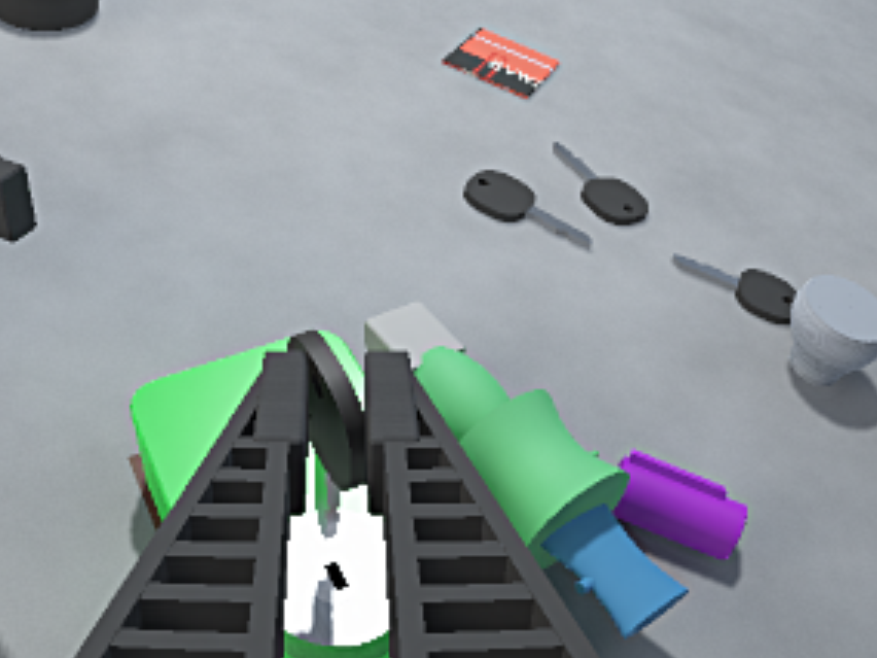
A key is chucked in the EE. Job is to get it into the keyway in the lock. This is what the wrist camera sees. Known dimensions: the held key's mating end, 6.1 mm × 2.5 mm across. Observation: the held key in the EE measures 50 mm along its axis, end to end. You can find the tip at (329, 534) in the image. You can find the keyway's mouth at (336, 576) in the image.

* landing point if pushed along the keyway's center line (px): (329, 556)
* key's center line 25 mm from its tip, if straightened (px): (328, 457)
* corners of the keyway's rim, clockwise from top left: (322, 565), (336, 560), (350, 586), (336, 592)
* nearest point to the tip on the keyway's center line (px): (336, 554)
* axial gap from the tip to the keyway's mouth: 8.3 mm

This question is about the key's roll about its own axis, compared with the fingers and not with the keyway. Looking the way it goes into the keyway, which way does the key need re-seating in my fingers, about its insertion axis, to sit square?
Clockwise

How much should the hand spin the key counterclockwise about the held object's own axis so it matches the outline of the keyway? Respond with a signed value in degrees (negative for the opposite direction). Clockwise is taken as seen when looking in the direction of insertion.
-1
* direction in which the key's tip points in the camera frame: [0.00, 0.76, 0.65]

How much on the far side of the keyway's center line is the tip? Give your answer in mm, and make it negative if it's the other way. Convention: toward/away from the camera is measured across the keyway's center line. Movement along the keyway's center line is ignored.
4.5

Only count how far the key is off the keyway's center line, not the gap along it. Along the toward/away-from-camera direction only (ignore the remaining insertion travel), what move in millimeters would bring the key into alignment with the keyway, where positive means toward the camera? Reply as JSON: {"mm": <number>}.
{"mm": 4.5}
